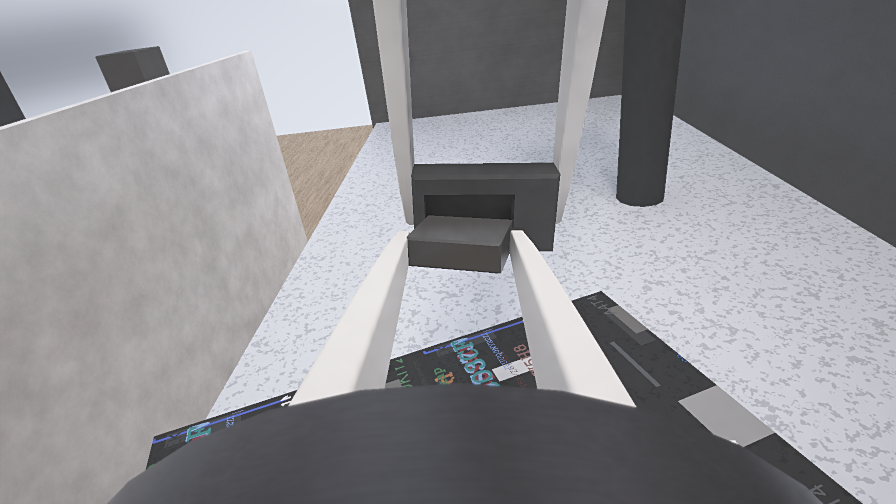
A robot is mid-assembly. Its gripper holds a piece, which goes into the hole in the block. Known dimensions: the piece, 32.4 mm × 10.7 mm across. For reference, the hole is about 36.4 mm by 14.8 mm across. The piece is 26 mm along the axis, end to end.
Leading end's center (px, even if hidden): (470, 230)
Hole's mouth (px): (469, 211)
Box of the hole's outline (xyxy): [423, 194, 515, 228]
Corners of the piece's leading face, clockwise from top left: (430, 216), (510, 221), (510, 244), (431, 239)
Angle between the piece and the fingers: 14.5°
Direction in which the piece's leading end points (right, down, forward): [0.27, -0.37, 0.89]
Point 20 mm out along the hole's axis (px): (470, 232)
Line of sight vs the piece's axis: 23.7°
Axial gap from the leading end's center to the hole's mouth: 15.8 mm
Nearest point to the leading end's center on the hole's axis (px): (470, 228)
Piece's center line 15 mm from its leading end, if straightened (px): (471, 248)
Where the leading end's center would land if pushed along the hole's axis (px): (469, 214)
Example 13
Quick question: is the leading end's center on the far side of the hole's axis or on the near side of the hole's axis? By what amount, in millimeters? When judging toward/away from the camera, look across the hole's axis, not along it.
1.0 mm to the far side
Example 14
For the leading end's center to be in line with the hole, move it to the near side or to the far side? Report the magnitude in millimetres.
1.0 mm to the near side
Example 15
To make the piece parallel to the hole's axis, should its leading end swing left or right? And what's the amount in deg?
14.4° left
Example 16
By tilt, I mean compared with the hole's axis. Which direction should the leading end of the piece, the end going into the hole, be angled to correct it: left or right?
left
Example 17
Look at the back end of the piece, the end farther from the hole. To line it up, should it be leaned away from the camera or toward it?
Away
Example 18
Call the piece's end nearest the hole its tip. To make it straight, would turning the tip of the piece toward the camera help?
Yes
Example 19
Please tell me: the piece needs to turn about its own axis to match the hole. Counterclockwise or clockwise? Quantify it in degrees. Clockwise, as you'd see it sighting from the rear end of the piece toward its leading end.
1.9° clockwise
